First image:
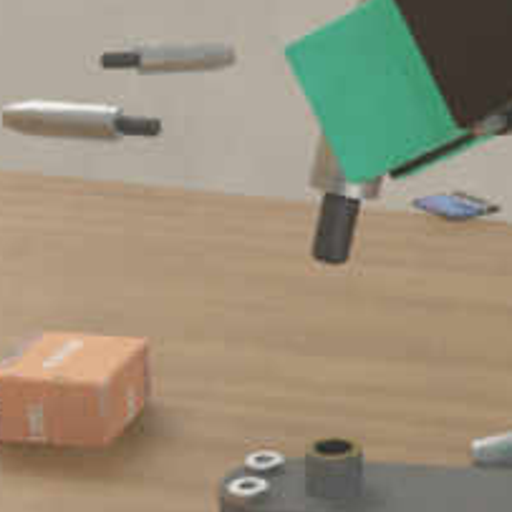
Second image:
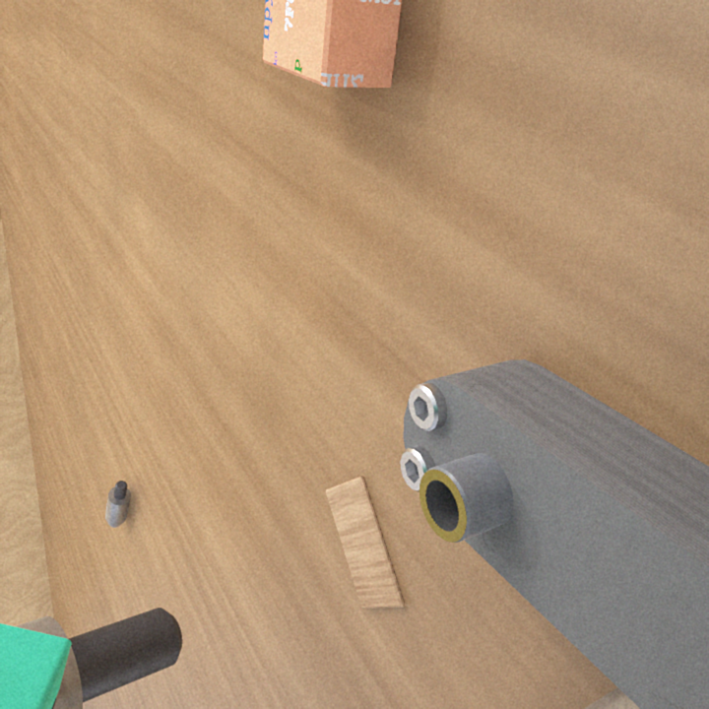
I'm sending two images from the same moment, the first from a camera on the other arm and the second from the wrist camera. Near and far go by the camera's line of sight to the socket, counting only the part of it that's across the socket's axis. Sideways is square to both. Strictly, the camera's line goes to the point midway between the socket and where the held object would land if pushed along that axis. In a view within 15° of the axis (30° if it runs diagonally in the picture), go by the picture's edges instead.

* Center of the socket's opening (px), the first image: (333,447)
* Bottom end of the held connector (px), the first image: (328,261)
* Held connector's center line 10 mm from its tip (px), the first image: (342,197)
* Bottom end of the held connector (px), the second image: (172,633)
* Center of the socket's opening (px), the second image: (442,505)
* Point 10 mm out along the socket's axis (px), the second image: (371,531)
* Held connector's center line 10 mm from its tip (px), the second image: (69,672)
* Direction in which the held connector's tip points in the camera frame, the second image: [0.72, -0.07, 0.69]
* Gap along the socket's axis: 32.7 mm
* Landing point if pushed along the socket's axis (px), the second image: (437,531)
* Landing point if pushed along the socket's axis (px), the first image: (328,457)
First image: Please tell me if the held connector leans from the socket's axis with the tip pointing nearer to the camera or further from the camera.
Nearer
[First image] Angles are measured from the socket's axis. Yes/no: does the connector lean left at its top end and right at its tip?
no
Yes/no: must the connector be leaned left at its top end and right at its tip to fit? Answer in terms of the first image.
yes
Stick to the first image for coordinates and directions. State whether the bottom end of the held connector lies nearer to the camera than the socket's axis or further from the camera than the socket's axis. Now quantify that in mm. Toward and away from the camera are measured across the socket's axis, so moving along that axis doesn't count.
3.8 mm nearer
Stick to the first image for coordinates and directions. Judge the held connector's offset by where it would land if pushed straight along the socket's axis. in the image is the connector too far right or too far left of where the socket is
too far left
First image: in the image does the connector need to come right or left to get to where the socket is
right
